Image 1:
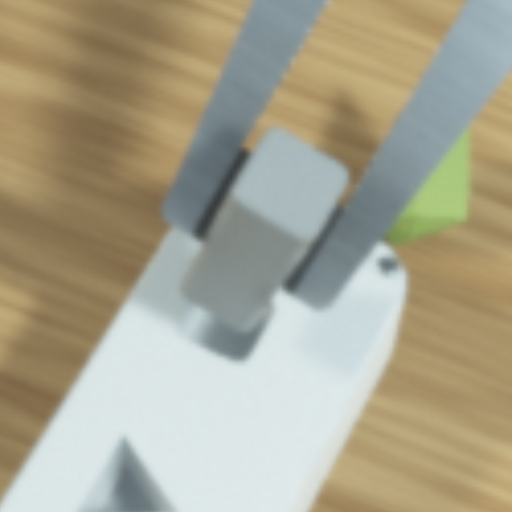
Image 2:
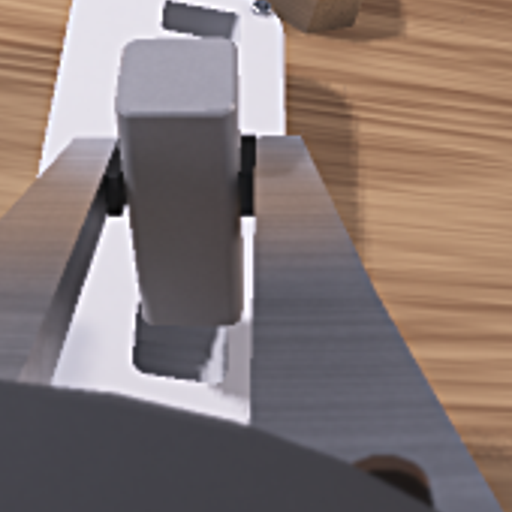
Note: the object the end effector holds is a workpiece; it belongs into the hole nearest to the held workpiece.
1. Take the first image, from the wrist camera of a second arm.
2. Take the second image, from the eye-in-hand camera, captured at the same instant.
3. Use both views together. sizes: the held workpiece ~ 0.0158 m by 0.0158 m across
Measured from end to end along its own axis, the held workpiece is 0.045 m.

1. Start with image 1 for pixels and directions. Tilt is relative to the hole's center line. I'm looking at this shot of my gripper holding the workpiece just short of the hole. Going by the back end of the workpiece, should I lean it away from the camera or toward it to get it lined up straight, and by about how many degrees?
Away from the camera, 9.0°

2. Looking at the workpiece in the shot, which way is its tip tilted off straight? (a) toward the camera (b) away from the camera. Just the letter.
b

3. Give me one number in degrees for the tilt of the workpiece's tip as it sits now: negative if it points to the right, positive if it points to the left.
+11.8°
